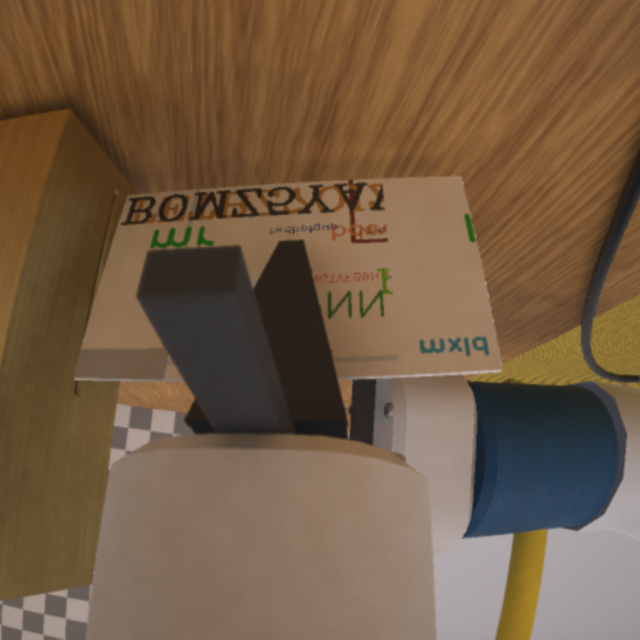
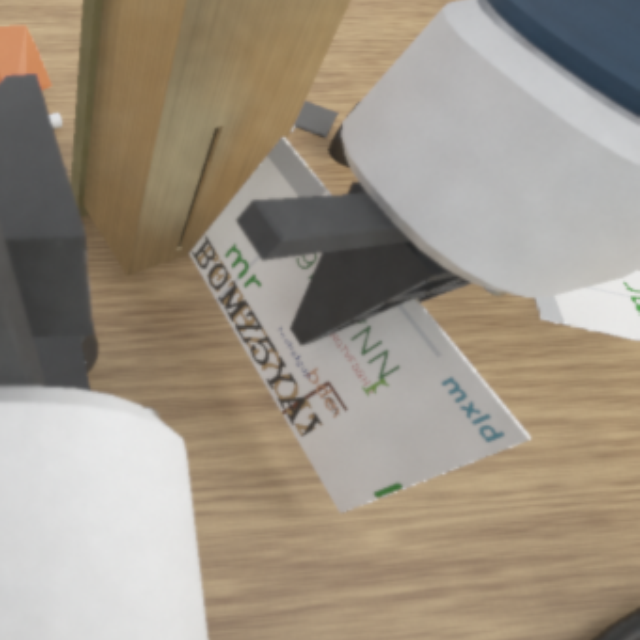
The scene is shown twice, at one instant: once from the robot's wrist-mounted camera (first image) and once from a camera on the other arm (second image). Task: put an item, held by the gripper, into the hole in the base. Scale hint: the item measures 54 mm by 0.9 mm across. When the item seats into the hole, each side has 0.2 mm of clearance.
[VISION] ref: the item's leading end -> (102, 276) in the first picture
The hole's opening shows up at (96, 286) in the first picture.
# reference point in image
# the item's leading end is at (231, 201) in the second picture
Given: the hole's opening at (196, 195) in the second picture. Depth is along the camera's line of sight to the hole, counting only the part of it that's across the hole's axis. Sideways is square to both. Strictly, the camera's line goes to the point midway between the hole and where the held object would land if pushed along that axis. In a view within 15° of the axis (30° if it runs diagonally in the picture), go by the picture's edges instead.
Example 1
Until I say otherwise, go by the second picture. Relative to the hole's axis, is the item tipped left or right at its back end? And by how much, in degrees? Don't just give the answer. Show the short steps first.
Leading end at (231, 201)
50 mm back along its center line: (327, 342)
If it were straight, that would be at (342, 332)
The difference has a component of 18.0 px left
At about 3.97 px/mm, that's 18.0 / 3.97 = 4.5 mm
Its back end leans asin(4.5 / 50) = 5° that way, so its leading end points right
Final answer: Left, 5°

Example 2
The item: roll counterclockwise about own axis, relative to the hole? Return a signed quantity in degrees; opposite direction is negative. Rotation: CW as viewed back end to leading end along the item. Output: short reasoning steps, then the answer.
Across its leading end, its midline runs from (191, 250) to (279, 140)
Matched to the hole, that would run from (208, 247) to (259, 142)
So it's rolled about 16° clockwise
Final answer: -16

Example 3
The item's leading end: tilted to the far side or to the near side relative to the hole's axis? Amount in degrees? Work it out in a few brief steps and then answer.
If it were straight, the item would be seen about 62° from end-on
It's seen about 63° from end-on
Its back end leans 63 - 62 = 1° to the far side, so its leading end points to the near side
Final answer: Near side, 1°

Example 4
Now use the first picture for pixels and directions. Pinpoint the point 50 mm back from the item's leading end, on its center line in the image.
(315, 267)

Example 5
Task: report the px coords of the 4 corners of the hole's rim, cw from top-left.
(115, 194), (117, 197), (79, 389), (76, 388)

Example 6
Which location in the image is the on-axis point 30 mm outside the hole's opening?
(206, 287)

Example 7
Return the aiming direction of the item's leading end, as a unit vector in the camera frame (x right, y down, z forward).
[-1.00, 0.04, 0.09]

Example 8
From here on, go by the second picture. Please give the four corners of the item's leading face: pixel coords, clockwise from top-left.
(278, 140), (280, 140), (192, 250), (190, 250)

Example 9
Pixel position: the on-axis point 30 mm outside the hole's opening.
(253, 266)

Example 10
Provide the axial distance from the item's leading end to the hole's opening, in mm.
6.6 mm

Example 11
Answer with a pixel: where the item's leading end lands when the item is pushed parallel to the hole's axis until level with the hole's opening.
(219, 187)

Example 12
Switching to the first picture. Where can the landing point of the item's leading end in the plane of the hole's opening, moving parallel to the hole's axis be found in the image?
(79, 276)

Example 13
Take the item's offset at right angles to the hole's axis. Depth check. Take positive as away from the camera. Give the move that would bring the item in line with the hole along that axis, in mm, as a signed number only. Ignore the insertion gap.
+8.0

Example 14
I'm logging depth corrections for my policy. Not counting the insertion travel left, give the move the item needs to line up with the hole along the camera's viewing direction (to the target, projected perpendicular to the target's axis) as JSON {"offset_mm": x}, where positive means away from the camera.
{"offset_mm": 8.0}

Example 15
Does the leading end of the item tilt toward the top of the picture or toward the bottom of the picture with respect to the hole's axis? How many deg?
Down, 2°

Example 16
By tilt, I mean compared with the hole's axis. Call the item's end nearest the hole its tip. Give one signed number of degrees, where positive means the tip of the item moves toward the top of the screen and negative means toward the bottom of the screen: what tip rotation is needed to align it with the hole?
2
